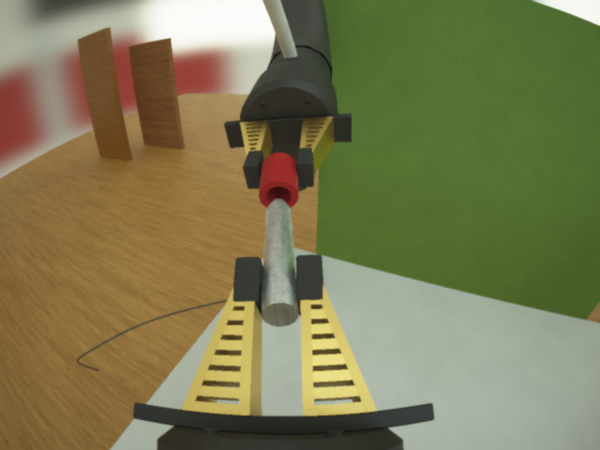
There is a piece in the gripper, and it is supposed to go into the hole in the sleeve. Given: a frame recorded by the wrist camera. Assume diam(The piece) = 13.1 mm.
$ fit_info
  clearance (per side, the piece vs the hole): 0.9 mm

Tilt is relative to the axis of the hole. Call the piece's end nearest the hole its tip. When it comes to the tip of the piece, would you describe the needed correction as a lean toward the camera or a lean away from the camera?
Toward
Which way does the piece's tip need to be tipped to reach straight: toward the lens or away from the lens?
Toward the lens, by 12°.
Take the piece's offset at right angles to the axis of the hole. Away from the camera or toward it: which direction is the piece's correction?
Away from the camera.
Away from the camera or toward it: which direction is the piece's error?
Toward the camera.
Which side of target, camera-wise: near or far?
Near.
